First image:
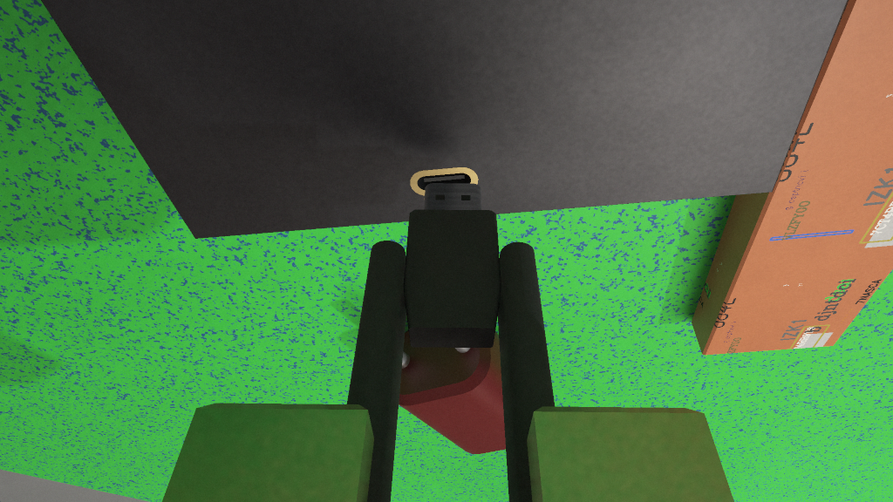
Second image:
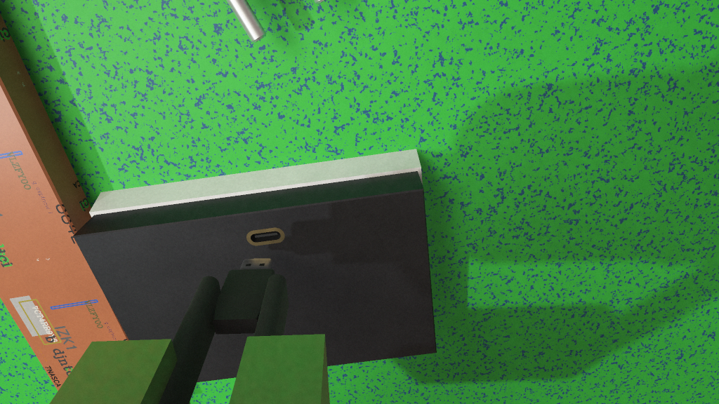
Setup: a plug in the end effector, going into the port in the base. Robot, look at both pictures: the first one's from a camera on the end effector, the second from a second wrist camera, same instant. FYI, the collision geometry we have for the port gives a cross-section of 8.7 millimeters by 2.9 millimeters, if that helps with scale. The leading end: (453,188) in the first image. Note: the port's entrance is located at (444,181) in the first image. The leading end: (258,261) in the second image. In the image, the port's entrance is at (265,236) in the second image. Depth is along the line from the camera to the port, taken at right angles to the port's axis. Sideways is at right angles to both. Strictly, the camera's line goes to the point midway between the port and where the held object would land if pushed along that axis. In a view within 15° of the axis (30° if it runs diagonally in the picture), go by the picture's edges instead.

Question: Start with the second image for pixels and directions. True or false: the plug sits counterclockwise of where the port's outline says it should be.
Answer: False.

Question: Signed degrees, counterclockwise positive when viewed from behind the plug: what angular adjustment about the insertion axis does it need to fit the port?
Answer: +7

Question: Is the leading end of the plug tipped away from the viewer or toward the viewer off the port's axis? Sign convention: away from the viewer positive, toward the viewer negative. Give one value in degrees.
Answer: 2

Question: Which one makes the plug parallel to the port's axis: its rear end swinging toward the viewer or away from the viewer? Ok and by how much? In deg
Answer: Away, 2 degrees

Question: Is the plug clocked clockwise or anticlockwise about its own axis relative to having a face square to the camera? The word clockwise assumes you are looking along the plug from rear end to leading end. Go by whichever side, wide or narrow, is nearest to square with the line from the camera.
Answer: Anticlockwise

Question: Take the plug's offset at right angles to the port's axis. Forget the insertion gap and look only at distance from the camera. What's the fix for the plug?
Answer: Move it toward the camera.

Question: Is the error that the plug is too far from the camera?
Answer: Yes

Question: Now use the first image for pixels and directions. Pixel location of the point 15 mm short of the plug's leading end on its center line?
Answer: (452,266)

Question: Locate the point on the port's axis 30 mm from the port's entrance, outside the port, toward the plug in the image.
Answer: (439,335)

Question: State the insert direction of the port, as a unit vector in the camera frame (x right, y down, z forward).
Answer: [0.01, -0.72, 0.70]

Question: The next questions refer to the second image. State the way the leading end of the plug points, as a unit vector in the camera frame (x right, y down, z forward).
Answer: [-0.03, -0.44, 0.90]

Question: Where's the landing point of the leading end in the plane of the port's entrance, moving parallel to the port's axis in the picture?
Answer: (262,248)

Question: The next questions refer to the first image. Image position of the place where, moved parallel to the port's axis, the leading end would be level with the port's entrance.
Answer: (453,161)
